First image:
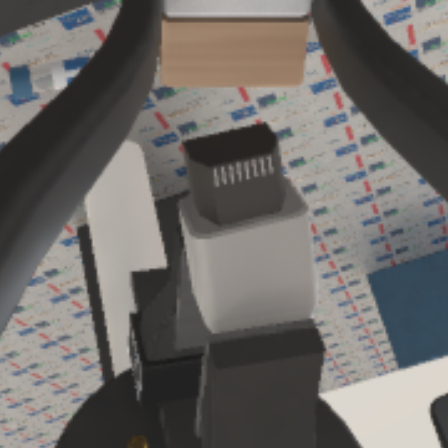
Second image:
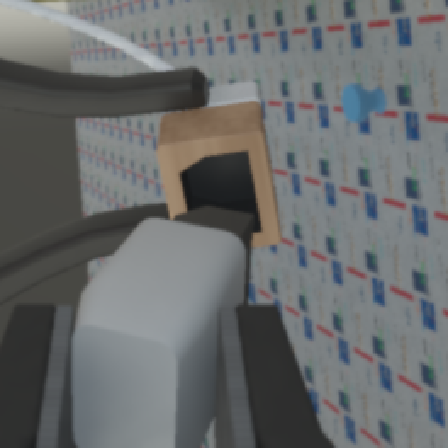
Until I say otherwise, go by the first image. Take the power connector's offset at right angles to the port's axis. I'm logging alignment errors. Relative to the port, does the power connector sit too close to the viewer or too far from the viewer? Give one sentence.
It sits too close to the viewer.
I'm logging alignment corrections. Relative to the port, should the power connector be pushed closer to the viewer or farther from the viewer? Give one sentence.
It should be pushed farther from the viewer.
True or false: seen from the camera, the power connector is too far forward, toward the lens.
True
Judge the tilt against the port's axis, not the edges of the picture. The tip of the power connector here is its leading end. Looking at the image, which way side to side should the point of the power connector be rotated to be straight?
Right
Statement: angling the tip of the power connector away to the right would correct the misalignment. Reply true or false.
true
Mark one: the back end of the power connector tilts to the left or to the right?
right
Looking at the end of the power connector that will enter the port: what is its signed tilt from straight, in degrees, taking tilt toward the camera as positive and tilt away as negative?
-14°
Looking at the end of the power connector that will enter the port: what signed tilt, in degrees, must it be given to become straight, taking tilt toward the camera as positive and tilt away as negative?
14°
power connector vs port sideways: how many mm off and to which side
2 mm, right
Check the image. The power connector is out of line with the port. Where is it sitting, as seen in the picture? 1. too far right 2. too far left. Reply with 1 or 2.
1
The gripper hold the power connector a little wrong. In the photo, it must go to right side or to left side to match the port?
Left side
